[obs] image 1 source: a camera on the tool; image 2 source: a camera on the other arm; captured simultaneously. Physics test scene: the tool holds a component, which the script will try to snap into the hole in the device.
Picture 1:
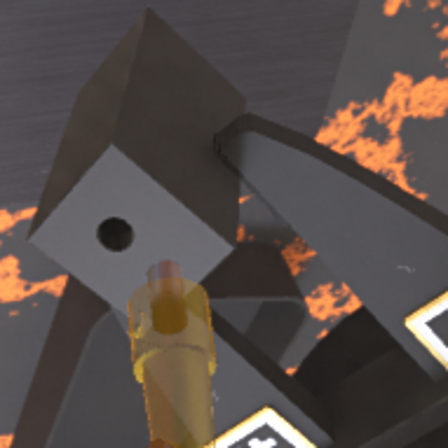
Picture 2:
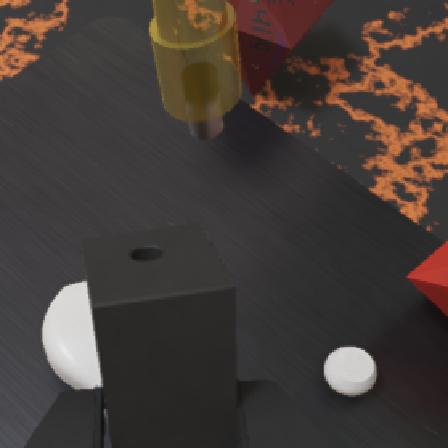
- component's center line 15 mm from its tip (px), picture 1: (175, 374)
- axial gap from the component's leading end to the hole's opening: 17.1 mm
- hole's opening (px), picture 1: (115, 234)
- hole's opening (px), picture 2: (146, 253)
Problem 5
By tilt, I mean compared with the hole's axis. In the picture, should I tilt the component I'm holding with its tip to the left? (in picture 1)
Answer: No
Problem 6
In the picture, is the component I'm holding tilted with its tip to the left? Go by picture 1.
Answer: Yes
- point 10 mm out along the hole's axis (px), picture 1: (106, 272)
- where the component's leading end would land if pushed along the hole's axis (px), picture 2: (210, 253)
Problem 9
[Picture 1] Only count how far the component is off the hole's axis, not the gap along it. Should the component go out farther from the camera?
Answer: Yes
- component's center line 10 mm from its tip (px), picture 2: (196, 56)
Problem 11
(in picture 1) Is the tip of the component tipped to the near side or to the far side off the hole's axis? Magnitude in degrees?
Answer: 18.8 degrees to the near side
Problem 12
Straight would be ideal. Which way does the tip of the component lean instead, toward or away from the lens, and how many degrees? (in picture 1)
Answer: Toward the lens, 18.8°
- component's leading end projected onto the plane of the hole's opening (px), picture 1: (174, 205)
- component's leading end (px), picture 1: (164, 271)
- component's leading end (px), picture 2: (206, 129)
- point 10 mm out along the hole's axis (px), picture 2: (140, 184)
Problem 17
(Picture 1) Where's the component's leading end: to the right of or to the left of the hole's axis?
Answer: right
